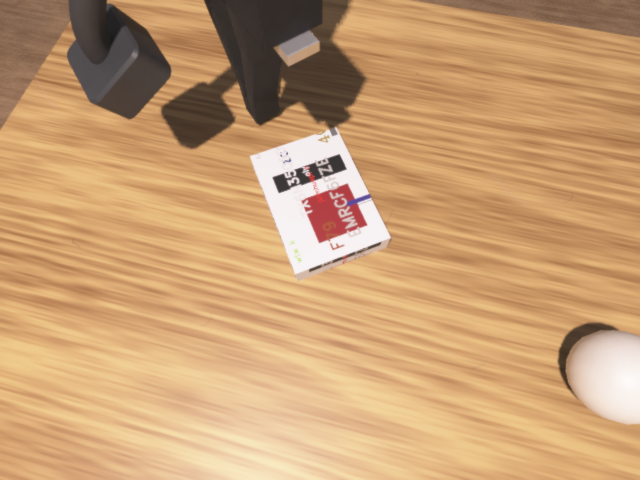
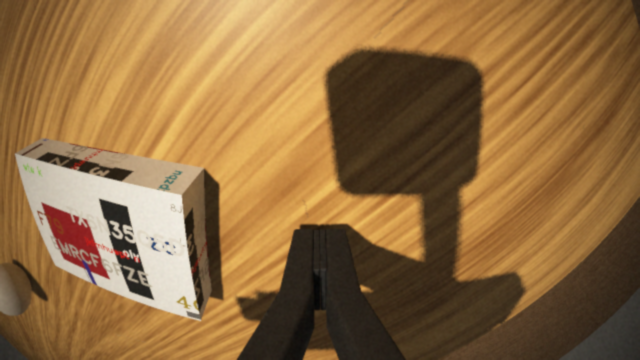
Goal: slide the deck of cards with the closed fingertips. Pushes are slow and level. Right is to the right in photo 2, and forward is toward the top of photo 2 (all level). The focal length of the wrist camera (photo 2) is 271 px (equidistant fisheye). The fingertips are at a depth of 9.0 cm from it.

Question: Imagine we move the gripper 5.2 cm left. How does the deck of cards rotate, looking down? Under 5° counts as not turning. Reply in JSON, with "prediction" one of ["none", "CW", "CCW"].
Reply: {"prediction": "none"}
